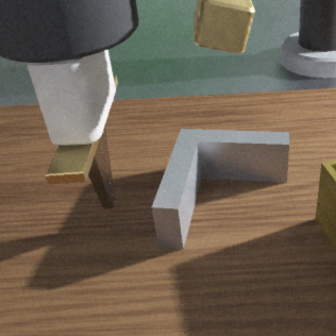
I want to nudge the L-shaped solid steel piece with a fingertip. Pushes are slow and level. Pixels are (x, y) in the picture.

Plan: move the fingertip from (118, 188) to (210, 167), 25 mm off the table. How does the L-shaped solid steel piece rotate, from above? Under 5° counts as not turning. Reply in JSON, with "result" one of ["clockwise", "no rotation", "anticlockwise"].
{"result": "anticlockwise"}
